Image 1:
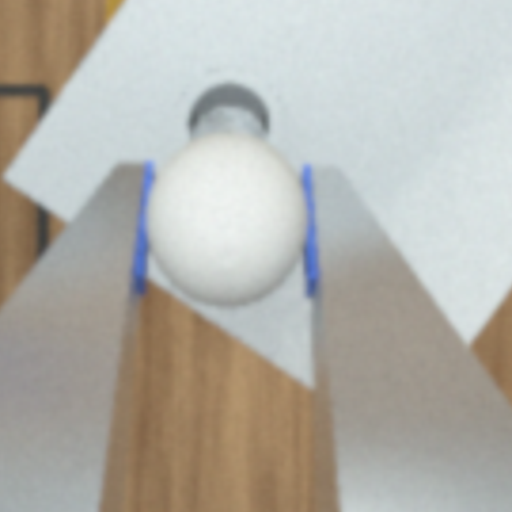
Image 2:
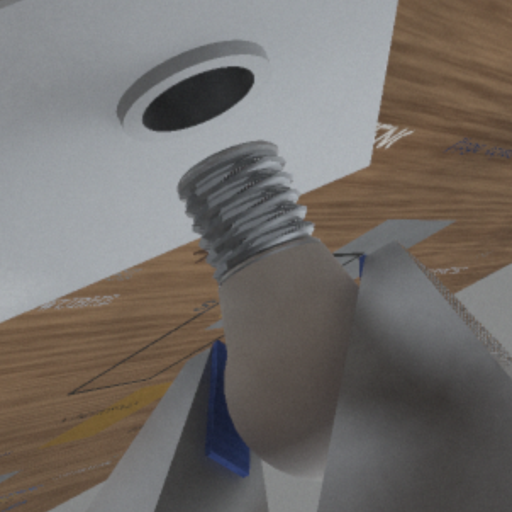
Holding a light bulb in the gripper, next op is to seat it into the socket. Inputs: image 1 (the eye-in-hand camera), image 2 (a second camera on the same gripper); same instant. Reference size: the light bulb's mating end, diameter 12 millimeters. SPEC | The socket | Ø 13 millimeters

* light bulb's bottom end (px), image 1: [228, 143]
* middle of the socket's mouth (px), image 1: [229, 123]
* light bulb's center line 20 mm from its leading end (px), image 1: [227, 200]
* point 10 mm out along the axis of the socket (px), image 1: [228, 145]
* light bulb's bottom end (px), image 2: [226, 167]
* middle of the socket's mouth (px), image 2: [198, 100]
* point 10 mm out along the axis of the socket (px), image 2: [235, 182]
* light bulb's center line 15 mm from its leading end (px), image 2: [283, 295]
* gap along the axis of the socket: 8.2 mm
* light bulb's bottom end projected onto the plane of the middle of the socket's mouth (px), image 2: [196, 100]
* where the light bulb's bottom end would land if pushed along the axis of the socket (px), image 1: [229, 125]

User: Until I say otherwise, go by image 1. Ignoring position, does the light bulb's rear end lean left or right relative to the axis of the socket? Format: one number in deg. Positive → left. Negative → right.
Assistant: 0

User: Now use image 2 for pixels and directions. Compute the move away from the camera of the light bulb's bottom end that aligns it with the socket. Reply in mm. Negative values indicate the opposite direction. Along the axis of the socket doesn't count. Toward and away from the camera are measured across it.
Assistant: 0.2
